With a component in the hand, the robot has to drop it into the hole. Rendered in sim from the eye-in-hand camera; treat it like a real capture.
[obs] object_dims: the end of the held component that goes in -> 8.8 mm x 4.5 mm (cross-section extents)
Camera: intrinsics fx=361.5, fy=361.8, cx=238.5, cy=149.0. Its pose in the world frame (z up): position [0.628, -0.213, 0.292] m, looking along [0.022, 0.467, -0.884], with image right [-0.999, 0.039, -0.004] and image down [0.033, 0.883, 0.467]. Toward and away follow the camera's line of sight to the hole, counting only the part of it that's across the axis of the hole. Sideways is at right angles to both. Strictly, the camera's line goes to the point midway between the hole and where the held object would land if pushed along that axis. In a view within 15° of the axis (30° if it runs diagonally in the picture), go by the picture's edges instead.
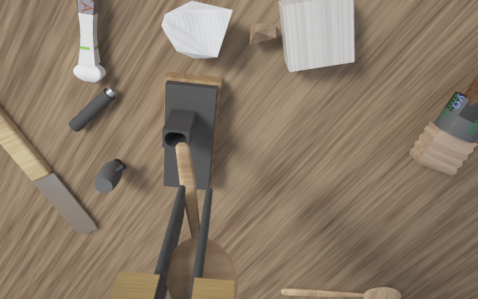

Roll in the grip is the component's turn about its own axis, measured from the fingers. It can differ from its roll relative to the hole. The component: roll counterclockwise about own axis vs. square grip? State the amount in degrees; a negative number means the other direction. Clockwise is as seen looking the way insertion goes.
0
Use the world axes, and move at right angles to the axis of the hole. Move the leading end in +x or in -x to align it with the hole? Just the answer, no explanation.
+x
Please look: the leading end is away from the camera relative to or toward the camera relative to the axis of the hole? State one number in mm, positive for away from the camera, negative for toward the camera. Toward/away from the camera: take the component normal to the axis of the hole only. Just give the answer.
-2.7
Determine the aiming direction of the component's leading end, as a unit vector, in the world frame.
[0.21, -0.02, -0.98]
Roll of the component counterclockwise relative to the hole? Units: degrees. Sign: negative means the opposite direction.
0
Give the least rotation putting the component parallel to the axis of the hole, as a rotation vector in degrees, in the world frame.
[1, 12, 0]
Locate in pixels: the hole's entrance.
(175, 139)
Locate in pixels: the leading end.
(182, 144)
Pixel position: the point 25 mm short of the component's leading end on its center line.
(184, 163)
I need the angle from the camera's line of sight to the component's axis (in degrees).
27°
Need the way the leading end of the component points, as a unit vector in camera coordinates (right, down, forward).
[-0.21, -0.46, 0.86]
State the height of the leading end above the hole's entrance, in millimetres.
8.4 mm
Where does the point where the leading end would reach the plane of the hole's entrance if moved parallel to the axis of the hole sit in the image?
(183, 138)
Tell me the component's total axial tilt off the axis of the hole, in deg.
12°
